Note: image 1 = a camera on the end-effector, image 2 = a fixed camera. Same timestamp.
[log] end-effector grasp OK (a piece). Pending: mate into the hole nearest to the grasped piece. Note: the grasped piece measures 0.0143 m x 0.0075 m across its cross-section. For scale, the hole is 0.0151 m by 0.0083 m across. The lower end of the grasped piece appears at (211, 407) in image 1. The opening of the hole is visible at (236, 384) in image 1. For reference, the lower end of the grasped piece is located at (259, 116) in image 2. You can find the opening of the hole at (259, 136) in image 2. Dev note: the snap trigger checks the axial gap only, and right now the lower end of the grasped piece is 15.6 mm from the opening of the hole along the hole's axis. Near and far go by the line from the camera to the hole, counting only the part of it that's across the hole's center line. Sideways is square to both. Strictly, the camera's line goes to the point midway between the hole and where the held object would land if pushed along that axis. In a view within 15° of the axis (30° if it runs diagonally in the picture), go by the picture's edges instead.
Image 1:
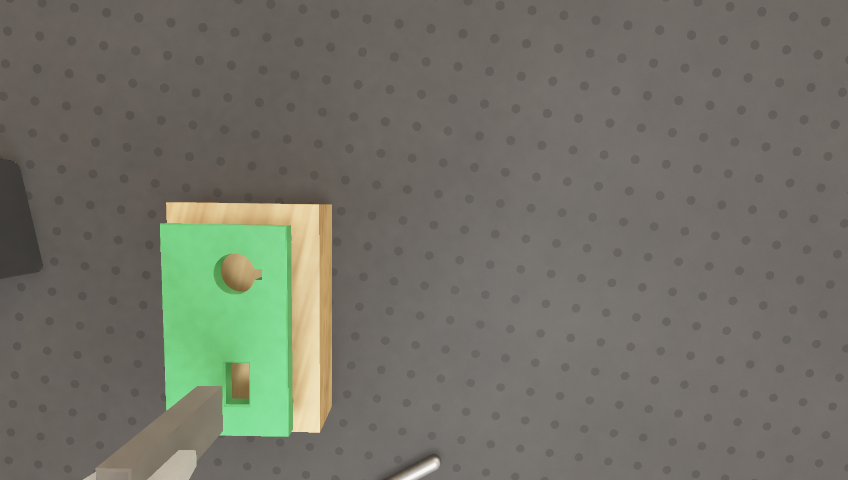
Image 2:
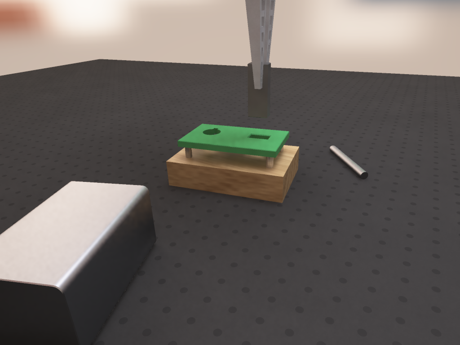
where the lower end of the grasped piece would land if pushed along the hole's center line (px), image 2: (258, 136)
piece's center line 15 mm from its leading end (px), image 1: (180, 437)
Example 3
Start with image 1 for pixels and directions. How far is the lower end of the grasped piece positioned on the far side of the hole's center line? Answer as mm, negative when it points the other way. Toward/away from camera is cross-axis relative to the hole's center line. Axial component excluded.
0
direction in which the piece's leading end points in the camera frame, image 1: [0.00, -0.08, 1.00]
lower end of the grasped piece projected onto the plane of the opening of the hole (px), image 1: (235, 384)
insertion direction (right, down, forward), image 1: [0.00, -0.07, 1.00]
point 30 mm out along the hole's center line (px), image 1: (182, 436)
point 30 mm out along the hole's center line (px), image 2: (259, 96)
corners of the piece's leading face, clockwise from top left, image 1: (199, 386), (221, 386), (222, 428), (200, 428)
